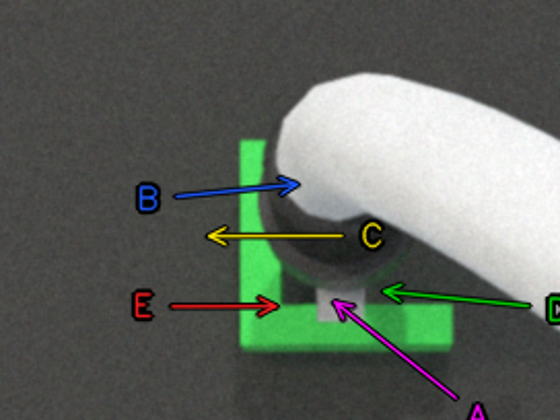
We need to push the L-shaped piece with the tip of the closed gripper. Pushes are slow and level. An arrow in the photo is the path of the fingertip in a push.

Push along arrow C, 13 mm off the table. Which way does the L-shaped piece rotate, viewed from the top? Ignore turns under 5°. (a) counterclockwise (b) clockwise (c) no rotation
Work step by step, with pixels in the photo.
The push goes from (342, 235) to (209, 236).
In the photo, it goes mostly left.
The center of mass is at (309, 284).
The push's line passes above the center of mass.
Pushing left, above the center of mass, turns it counterclockwise.
Answer: a
